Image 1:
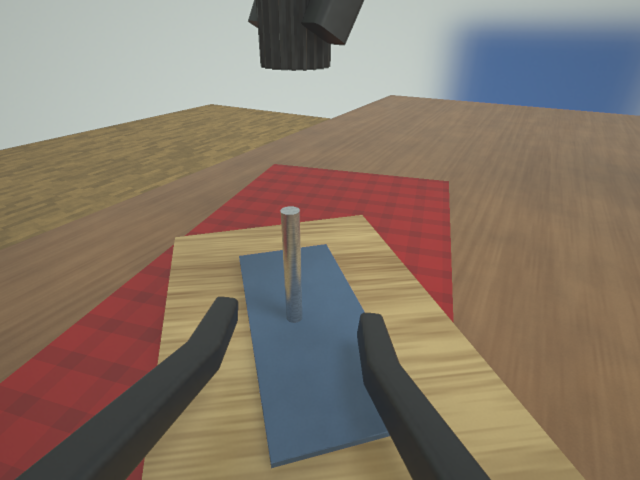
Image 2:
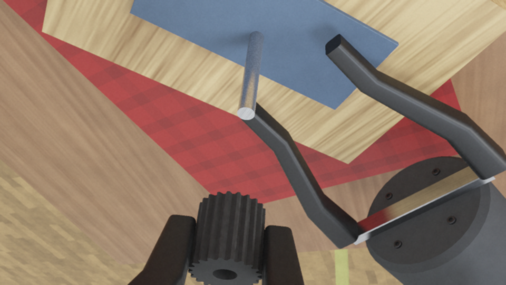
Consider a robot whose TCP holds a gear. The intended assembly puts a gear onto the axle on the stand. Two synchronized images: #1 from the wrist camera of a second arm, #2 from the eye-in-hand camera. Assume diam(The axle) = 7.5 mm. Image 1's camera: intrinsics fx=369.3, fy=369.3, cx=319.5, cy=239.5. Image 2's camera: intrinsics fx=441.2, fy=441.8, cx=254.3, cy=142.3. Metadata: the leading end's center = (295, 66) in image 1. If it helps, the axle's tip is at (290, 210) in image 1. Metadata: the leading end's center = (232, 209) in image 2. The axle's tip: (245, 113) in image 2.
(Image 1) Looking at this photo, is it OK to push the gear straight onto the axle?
No. Move the gear 4 mm left and 2 mm closer to the camera. Then guide it straight on.
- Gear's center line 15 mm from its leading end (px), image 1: (294, 13)
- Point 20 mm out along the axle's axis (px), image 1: (288, 161)
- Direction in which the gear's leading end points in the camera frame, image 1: [-0.01, 0.85, 0.52]
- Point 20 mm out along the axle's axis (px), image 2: (240, 149)
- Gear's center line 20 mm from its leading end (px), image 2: (226, 264)
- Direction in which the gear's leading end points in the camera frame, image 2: [0.07, -0.76, 0.65]
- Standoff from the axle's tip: 51 mm
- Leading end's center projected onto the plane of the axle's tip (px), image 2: (247, 106)
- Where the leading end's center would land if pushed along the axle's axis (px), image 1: (299, 207)
